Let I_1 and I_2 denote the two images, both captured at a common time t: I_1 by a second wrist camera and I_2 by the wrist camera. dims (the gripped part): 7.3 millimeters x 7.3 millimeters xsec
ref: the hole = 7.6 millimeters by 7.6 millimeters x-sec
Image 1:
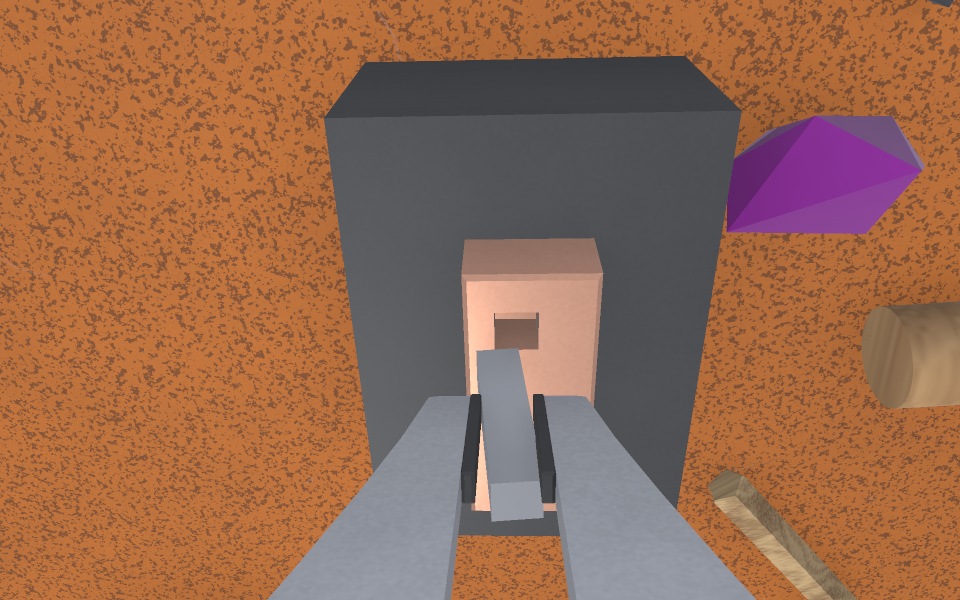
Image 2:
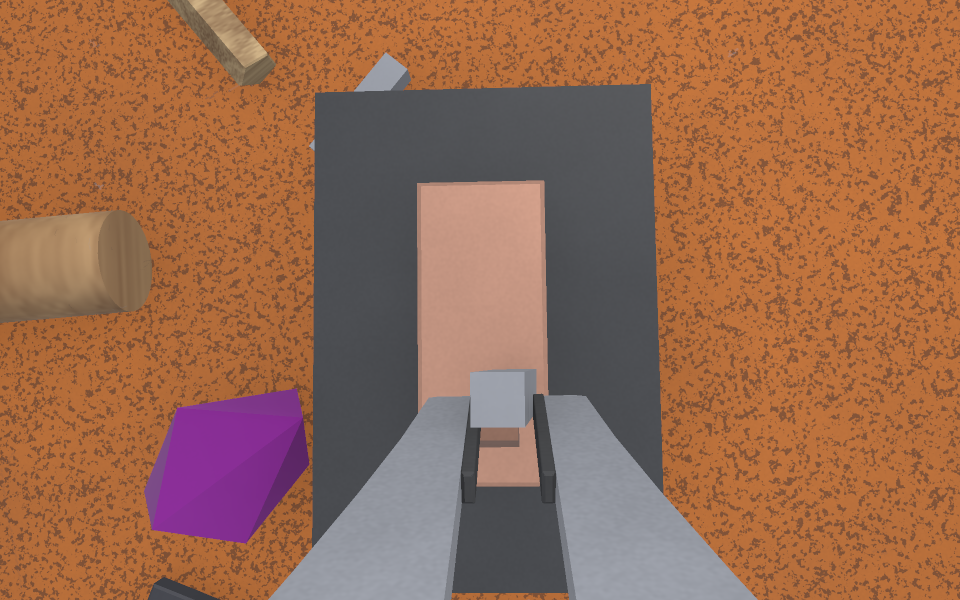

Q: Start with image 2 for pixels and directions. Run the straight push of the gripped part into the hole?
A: No. Tilt the gripped part's tail end 5 deg to the right, pivoting on its tip. Shift the gripped part 3.3 mm to the left and 6.4 mm toward the bottom of the picture. Then guide it straight in.
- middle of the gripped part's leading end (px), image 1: [497, 366]
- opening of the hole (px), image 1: [516, 331]
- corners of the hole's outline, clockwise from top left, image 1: [493, 312], [539, 312], [538, 349], [494, 349]
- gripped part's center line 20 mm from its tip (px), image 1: [509, 444]
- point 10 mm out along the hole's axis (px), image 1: [517, 365]
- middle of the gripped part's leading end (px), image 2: [515, 389]
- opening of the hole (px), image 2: [497, 425]
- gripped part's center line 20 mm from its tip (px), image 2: [505, 395]
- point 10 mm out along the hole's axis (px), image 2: [496, 431]
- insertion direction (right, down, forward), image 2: [0.04, 0.08, 1.00]
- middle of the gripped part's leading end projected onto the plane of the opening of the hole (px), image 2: [515, 389]
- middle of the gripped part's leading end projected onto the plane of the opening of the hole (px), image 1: [497, 361]
